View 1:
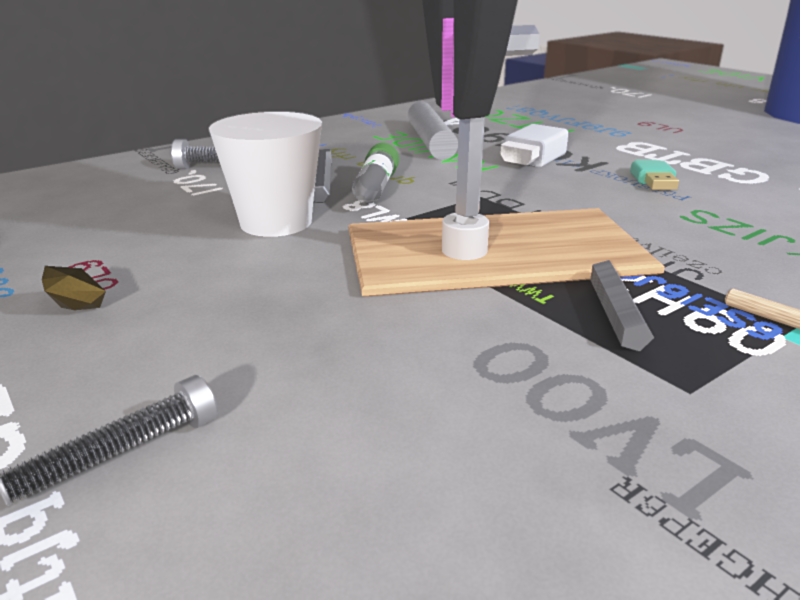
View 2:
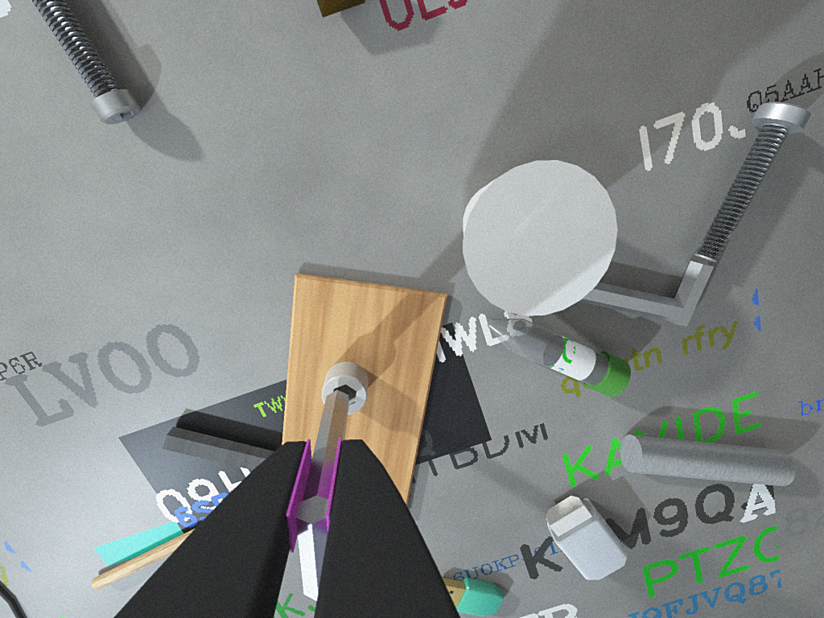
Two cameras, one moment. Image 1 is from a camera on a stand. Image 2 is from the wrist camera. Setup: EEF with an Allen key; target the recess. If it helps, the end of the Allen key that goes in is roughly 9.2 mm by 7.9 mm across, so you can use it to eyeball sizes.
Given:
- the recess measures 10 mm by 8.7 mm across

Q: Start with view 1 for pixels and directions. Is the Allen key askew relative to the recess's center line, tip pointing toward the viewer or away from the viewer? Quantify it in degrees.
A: 0 deg
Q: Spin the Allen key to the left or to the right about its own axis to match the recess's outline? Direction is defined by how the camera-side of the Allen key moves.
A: left
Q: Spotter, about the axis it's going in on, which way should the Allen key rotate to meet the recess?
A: Clockwise
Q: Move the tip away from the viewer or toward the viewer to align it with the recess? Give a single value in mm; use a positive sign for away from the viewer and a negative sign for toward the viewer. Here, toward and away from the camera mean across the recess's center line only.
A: 2.0
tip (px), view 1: [467, 213]
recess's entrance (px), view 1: [465, 220]
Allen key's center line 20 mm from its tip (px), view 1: [470, 158]
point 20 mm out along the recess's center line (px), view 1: [468, 166]
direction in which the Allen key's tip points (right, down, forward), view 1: [0.00, 0.88, 0.48]
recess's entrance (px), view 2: [344, 395]
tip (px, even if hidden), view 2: [338, 400]
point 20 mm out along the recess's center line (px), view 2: [339, 426]
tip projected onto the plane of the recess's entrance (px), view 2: [338, 395]
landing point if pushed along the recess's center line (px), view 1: [466, 222]
